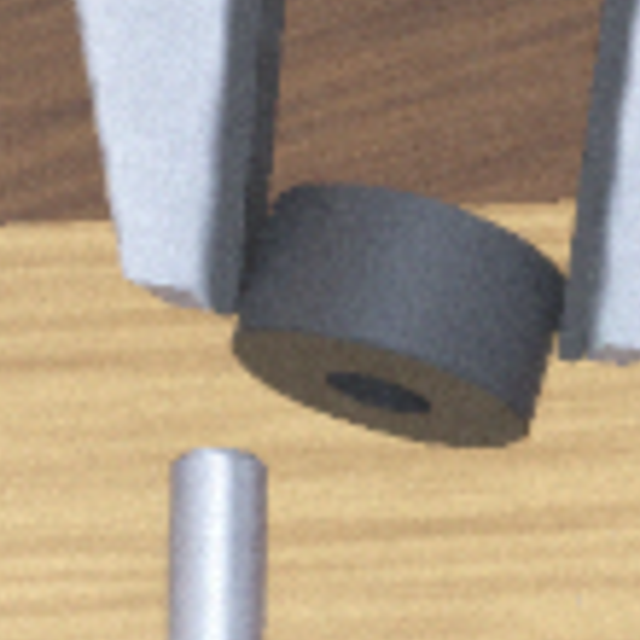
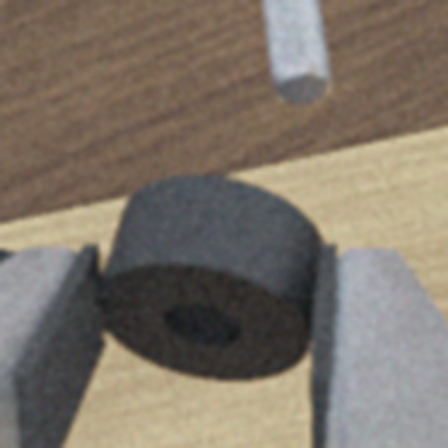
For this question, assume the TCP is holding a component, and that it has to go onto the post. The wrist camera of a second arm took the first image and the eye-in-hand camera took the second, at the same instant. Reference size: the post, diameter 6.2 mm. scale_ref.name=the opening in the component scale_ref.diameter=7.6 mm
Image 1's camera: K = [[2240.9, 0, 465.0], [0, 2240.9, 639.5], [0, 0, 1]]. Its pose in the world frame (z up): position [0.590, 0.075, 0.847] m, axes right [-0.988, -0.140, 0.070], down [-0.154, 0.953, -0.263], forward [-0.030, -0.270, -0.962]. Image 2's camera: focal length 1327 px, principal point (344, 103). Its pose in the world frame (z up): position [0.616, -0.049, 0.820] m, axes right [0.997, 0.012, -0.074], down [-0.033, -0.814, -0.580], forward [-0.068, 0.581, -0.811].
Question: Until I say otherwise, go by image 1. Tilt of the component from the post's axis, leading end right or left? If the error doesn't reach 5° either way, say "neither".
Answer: left
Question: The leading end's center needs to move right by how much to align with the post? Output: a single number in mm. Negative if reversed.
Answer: -10.4
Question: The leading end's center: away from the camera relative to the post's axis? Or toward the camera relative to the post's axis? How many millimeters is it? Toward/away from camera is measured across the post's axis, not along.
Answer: away, 11.6 mm
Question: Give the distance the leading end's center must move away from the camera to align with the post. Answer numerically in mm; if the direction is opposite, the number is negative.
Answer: -11.6
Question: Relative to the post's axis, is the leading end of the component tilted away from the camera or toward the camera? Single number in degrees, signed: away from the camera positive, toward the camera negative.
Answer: +2
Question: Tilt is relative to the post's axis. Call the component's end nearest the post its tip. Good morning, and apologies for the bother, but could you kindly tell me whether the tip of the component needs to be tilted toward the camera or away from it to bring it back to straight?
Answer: Toward
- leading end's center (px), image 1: (378, 393)
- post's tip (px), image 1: (219, 457)
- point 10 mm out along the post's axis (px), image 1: (222, 305)
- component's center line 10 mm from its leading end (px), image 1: (418, 259)
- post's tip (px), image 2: (303, 89)
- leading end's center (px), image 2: (224, 237)
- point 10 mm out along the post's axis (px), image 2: (314, 168)
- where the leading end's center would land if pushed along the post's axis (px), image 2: (218, 175)
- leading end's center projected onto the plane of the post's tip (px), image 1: (377, 506)
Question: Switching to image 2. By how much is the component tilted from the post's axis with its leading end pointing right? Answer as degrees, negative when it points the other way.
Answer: +15
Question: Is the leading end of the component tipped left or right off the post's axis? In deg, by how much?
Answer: right, 15°
